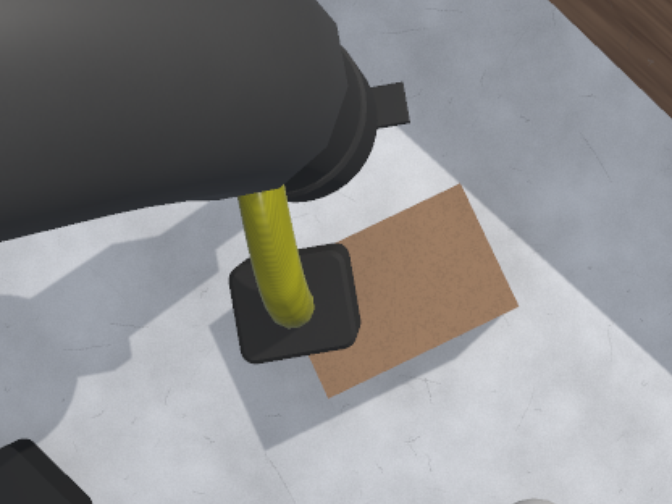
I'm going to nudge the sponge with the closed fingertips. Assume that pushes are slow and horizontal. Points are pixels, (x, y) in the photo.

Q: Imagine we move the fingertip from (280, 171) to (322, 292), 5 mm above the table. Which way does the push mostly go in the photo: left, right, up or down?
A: down

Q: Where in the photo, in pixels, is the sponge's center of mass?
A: (396, 288)

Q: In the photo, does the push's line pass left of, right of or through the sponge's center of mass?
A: Left of it

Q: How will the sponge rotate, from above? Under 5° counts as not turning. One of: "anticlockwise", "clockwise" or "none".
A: anticlockwise
